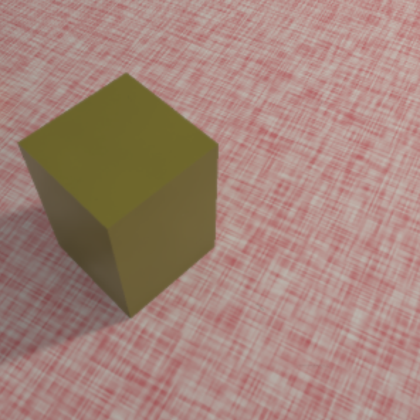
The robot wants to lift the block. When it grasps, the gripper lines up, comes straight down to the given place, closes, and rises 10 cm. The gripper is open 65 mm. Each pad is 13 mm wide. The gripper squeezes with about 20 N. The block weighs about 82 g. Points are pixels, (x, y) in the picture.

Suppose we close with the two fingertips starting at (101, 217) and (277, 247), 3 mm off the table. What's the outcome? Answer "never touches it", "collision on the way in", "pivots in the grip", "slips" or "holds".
collision on the way in
